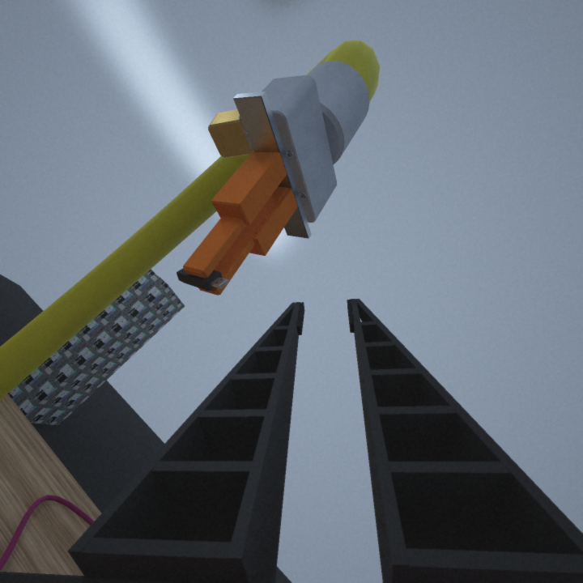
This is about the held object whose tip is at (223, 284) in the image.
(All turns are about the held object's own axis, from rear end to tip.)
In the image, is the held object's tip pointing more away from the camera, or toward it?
Toward
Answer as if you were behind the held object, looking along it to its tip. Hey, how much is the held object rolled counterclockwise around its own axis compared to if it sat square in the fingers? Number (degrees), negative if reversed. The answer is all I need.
20
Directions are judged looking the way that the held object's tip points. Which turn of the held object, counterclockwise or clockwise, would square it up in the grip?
Clockwise
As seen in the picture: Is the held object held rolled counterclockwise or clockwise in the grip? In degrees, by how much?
Clockwise, 20 deg
